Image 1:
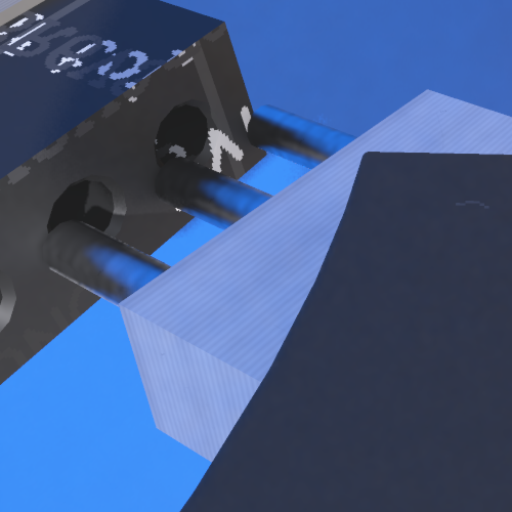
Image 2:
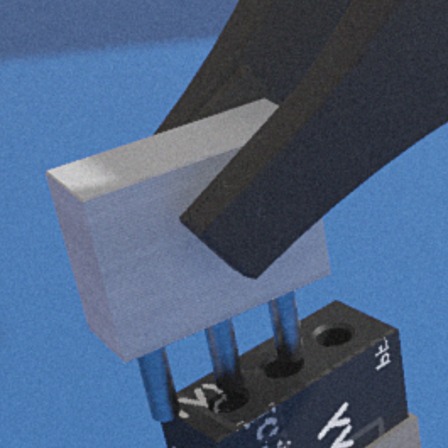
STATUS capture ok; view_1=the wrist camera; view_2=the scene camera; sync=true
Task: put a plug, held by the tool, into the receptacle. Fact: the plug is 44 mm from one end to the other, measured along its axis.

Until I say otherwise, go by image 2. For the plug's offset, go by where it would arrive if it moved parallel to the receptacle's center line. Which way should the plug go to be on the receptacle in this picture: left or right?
right
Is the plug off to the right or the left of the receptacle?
It's off to the left.
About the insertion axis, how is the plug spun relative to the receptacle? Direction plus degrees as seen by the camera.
CW 9.3°
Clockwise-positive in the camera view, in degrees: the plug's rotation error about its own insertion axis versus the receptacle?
9.3°
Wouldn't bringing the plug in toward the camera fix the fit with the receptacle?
No
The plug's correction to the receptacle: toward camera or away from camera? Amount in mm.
Away from camera, 2.6 mm.
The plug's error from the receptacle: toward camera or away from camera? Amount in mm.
Toward camera, 2.6 mm.
